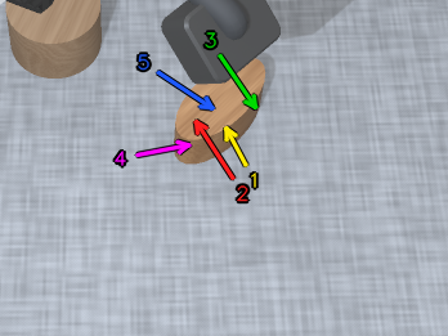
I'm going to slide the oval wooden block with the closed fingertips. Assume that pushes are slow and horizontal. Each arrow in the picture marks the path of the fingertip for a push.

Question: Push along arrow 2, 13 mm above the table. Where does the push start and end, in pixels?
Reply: From [232, 178] to [196, 122]

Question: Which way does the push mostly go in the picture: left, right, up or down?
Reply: up

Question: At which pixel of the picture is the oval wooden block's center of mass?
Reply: [219, 110]

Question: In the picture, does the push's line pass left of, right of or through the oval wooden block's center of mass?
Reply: Left of it

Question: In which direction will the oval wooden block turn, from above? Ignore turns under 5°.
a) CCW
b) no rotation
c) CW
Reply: c
